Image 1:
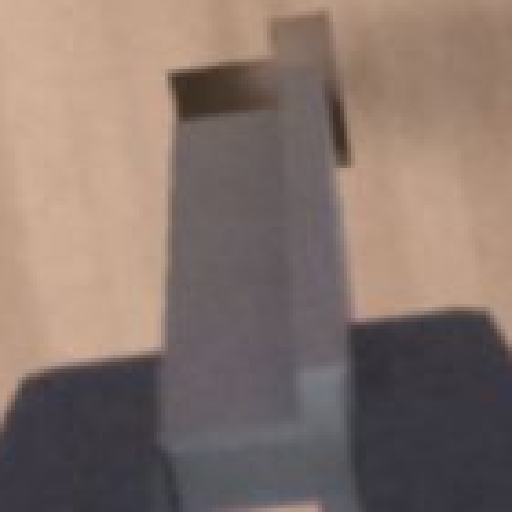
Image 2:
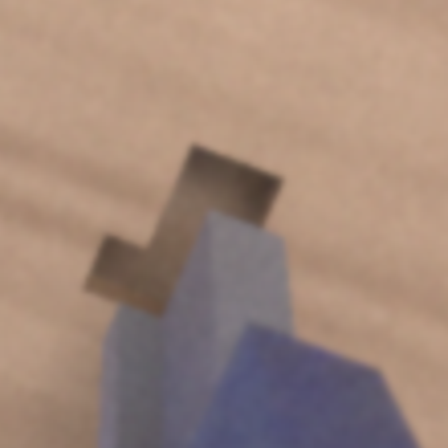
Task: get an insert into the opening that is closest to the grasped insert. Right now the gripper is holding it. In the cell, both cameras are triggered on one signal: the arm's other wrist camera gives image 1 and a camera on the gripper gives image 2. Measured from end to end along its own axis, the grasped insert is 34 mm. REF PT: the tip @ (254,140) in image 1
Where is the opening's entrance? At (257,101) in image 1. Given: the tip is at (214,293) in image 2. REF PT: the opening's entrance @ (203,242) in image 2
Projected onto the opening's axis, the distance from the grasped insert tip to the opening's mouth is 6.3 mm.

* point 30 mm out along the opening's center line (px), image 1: (266,362)
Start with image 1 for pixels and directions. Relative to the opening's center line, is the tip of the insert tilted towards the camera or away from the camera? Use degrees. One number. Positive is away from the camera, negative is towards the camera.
0
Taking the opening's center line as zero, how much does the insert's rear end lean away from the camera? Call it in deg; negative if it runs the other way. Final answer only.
0
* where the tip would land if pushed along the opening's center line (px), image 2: (211,242)
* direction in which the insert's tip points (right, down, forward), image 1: [0.00, -0.23, 0.97]
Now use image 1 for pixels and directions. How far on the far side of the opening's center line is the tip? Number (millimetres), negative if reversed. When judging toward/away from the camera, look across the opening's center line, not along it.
0
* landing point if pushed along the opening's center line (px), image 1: (253,95)
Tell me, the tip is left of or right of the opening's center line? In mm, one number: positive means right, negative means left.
0
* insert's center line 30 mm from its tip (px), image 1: (263,426)
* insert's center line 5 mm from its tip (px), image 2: (216,338)
